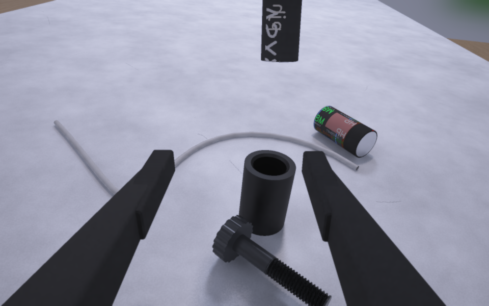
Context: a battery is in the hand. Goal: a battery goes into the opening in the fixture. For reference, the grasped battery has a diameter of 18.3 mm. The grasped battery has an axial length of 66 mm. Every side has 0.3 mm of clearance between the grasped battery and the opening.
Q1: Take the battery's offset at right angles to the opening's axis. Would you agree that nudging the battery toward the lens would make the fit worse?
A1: No

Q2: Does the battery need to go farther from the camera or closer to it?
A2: Closer to the camera, by 10 mm.

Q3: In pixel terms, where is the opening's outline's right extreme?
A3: (287, 166)

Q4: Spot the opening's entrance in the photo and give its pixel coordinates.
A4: (270, 164)

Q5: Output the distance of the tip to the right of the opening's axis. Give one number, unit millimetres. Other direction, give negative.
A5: -3

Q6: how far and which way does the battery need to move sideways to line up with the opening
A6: 3 mm right

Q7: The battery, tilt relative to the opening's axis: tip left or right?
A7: Right

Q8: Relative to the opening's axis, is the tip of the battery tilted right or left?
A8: Right

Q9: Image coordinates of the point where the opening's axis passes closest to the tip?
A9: (285, 68)

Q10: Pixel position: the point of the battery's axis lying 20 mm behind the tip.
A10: (281, 16)

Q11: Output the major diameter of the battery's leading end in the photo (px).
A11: 37 px

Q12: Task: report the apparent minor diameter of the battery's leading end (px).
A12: 3 px

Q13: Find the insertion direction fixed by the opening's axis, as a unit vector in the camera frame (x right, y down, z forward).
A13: [-0.09, 0.83, 0.54]

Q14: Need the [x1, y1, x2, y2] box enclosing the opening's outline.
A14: [253, 154, 287, 174]

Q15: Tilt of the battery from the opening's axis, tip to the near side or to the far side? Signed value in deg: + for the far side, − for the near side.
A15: -13

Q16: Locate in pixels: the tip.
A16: (279, 61)
